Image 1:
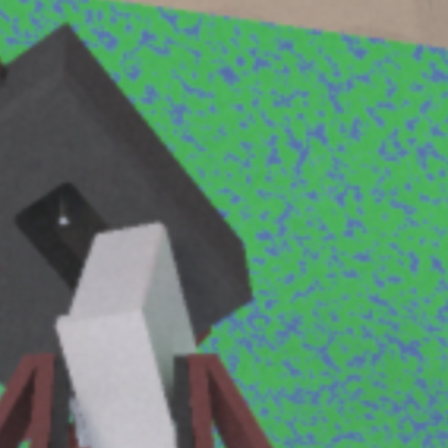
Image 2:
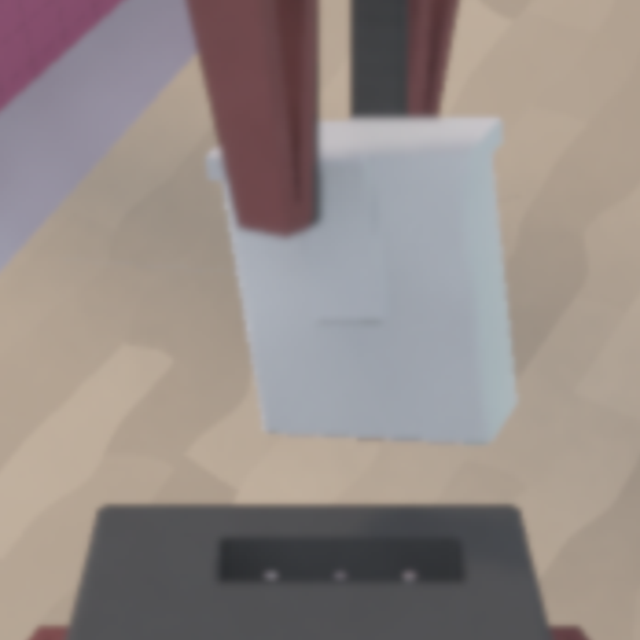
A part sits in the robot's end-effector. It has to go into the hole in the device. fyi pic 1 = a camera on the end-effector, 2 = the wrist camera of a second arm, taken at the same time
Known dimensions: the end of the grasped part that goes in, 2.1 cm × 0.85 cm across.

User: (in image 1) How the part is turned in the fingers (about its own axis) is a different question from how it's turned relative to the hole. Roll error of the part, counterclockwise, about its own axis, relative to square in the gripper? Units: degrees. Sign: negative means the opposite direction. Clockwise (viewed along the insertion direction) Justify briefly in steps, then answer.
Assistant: Across its leading end, its midline runs from (115, 314) to (184, 302)
Square in the fingers, that would run from (114, 306) to (185, 309)
So it's rolled about 14° counterclockwise
Answer: 14
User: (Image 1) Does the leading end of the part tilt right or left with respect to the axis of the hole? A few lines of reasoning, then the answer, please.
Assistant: Leading end at (149, 308)
20 mm back along its center line: (131, 389)
If it were straight, that would be at (154, 402)
The difference has a component of 23.3 px left
At about 9.41 px/mm, that's 23.3 / 9.41 = 2.5 mm
Its back end leans asin(2.5 / 20) = 7° that way, so its leading end points right
Answer: right
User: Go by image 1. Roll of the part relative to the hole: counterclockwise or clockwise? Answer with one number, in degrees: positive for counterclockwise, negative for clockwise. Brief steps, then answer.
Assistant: Across its leading end, its midline runs from (115, 314) to (184, 302)
Matched to the hole, that would run from (120, 325) to (179, 290)
So it's rolled about 22° clockwise
Answer: -22
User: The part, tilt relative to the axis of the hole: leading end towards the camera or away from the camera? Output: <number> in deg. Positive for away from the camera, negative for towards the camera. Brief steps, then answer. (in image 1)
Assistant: If it were straight, the part would be seen about 30° from end-on
It's seen about 26° from end-on
Its back end leans 30 - 26 = 4° towards the camera, so its leading end points away from the camera
Answer: 4
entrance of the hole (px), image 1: (92, 261)
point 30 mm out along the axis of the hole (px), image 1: (90, 394)
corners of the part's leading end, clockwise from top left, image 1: (93, 234), (164, 220), (205, 380), (136, 391)
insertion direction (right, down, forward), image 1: [0.01, -0.44, 0.90]
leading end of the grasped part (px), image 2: (389, 418)
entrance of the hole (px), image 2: (340, 559)
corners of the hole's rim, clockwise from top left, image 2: (218, 536), (460, 536), (468, 583), (213, 583)
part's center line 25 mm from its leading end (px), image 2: (353, 144)
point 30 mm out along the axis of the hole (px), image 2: (342, 225)
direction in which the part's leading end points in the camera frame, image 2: [0.14, 0.89, 0.43]
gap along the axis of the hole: 11.0 mm
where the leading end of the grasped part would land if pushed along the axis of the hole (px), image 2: (387, 532)
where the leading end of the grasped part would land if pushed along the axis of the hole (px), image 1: (147, 263)
